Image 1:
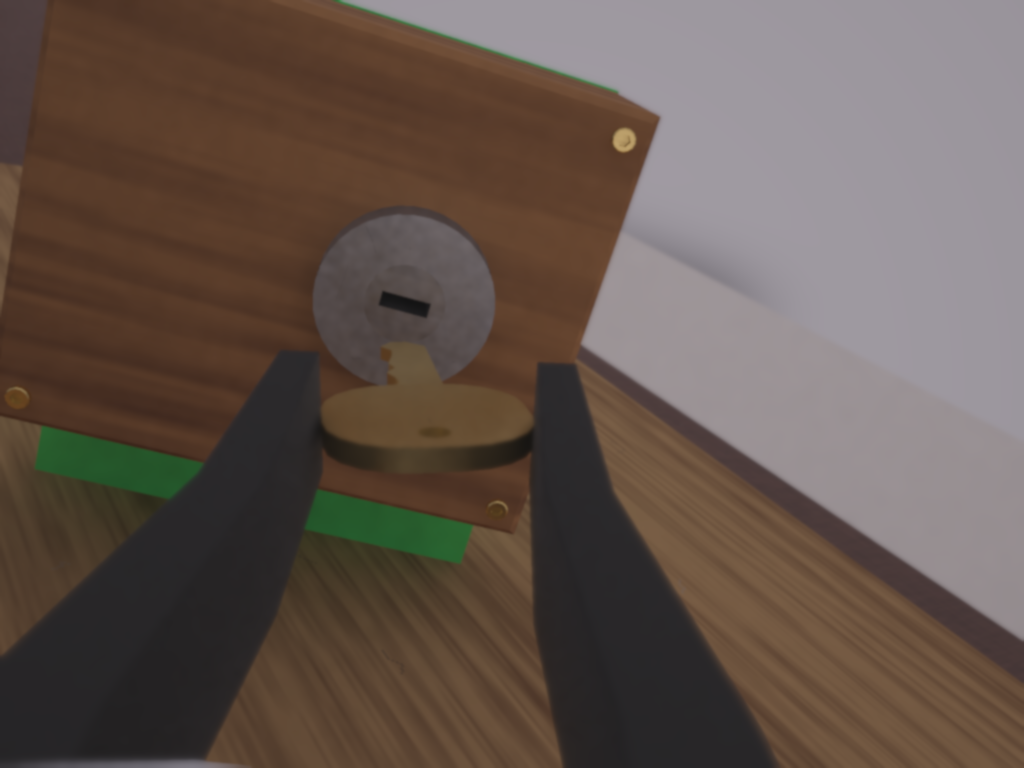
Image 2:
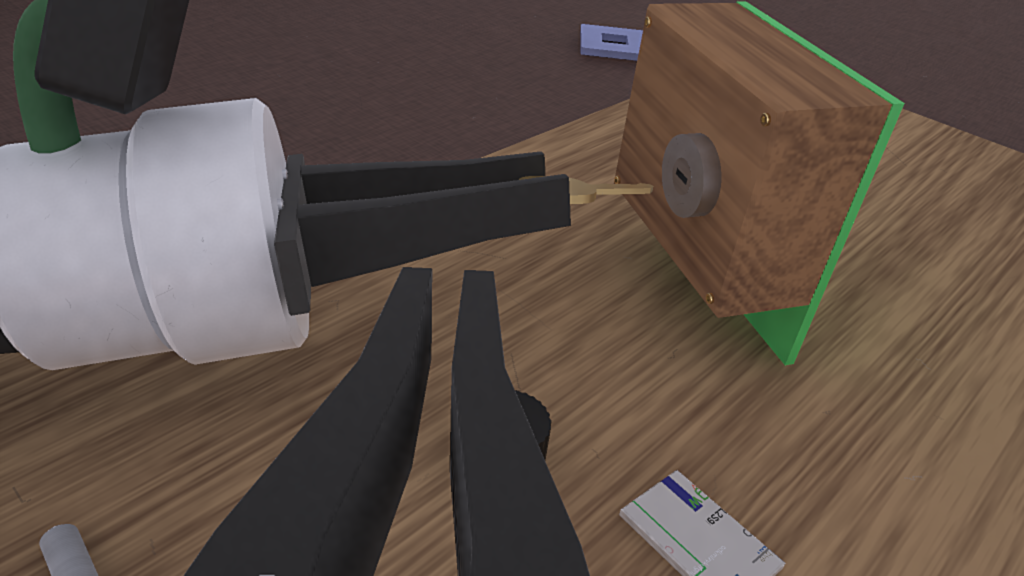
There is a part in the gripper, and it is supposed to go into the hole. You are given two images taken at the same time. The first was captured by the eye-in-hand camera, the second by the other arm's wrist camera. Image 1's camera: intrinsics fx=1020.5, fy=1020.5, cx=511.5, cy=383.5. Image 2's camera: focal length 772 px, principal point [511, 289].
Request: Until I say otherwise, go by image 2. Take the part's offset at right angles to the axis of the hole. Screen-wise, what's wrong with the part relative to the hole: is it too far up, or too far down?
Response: It's too far down on the screen.
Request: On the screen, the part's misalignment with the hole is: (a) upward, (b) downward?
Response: (b) downward
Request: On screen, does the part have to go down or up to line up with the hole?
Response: Up
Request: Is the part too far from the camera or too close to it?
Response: Too far from the camera, by 2.1 mm.
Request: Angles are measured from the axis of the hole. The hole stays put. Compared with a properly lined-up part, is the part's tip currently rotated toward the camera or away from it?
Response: The tip is rotated 7° away from the camera.
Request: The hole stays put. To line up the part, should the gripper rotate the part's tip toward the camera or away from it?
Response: Rotate the tip 7° toward the camera.
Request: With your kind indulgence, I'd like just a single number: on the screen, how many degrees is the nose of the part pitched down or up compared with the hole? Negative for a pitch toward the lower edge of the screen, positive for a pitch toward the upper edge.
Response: -3°
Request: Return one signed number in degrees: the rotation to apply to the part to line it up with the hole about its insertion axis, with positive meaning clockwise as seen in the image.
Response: 15
